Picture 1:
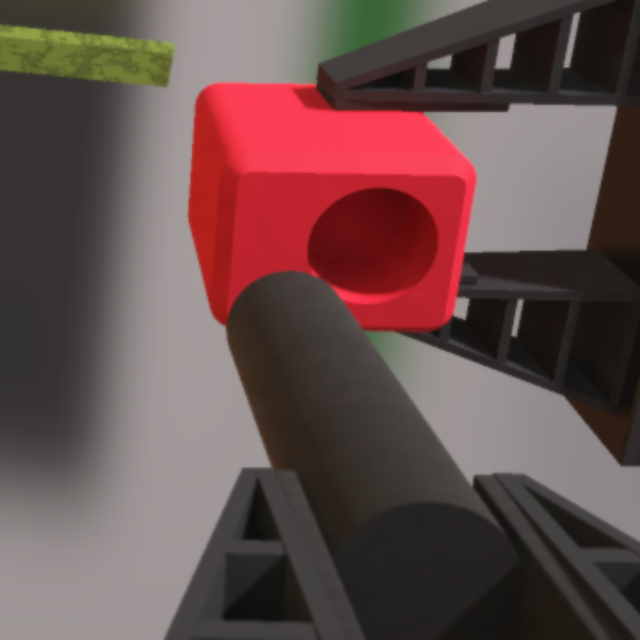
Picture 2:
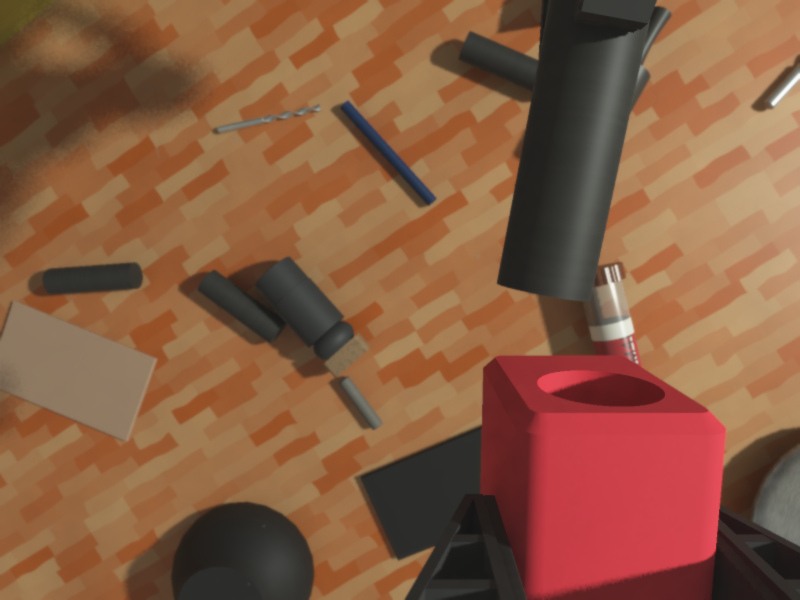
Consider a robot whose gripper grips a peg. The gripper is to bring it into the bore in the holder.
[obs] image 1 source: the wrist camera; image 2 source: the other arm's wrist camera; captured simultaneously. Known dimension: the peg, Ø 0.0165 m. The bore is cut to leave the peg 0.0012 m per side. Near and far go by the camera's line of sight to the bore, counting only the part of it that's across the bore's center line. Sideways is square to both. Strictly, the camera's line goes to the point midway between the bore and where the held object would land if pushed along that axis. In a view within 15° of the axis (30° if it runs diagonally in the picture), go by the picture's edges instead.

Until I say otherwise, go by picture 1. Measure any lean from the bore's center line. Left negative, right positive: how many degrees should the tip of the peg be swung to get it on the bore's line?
4°

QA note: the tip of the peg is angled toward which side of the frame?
Left

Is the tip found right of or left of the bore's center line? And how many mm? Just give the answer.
15.4 mm left

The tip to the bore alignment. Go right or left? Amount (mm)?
15.4 mm right

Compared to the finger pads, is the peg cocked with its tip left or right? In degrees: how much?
1 degree right

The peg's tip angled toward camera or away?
away

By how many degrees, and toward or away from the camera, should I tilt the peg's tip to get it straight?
8 degrees, toward the camera.
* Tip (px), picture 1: [287, 328]
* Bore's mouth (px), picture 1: [372, 246]
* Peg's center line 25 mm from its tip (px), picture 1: [333, 419]
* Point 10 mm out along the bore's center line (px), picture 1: [393, 281]
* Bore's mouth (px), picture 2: [599, 386]
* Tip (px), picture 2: [542, 291]
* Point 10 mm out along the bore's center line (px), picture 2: [602, 324]
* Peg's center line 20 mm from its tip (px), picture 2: [565, 178]
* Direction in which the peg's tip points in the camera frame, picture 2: [-0.16, 0.98, 0.13]
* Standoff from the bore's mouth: 13.1 mm
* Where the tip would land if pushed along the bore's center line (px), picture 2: [540, 363]
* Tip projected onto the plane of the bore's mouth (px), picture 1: [269, 279]
